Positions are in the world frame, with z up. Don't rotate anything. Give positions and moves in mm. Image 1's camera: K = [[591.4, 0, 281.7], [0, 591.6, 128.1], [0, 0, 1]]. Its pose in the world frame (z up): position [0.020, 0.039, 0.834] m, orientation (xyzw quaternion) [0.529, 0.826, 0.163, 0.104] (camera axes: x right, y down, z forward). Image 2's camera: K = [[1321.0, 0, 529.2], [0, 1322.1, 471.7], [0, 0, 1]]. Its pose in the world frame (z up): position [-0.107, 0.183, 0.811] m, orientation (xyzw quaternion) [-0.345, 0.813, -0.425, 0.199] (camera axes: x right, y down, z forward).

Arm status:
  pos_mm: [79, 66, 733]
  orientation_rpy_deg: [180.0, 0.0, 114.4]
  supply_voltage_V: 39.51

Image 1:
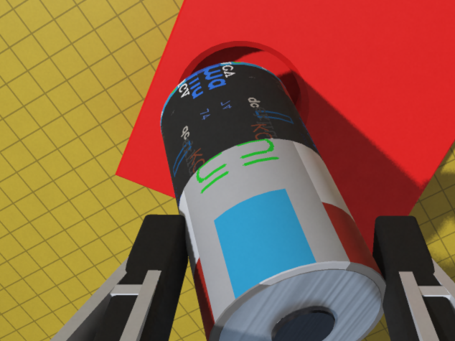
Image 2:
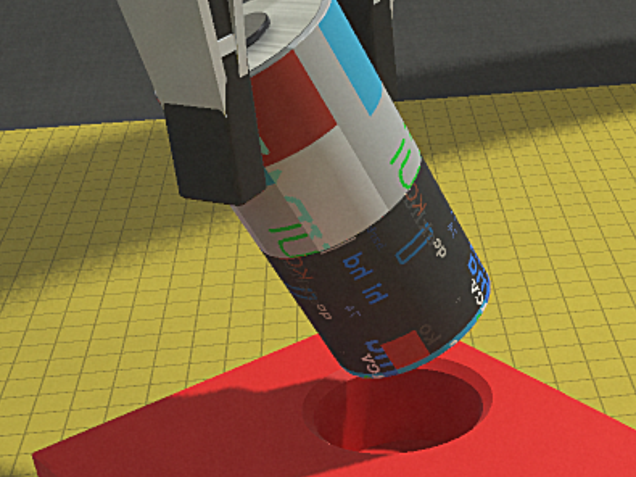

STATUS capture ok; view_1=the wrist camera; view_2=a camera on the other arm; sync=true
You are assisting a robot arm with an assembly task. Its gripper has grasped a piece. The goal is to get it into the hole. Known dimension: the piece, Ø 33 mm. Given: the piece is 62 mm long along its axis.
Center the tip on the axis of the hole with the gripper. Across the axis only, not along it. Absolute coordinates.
[81, 70, 733]
